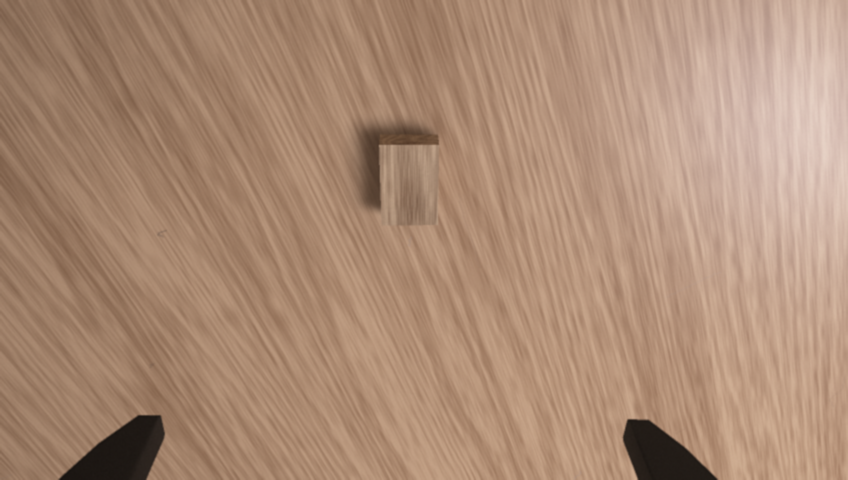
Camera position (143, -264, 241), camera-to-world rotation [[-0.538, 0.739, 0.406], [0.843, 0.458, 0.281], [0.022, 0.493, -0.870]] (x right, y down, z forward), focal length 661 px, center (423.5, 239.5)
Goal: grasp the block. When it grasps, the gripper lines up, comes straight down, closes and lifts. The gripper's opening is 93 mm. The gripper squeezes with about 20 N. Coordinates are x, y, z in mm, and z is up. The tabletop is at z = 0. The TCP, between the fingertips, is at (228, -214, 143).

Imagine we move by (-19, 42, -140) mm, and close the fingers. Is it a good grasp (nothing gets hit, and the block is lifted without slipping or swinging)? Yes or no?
No
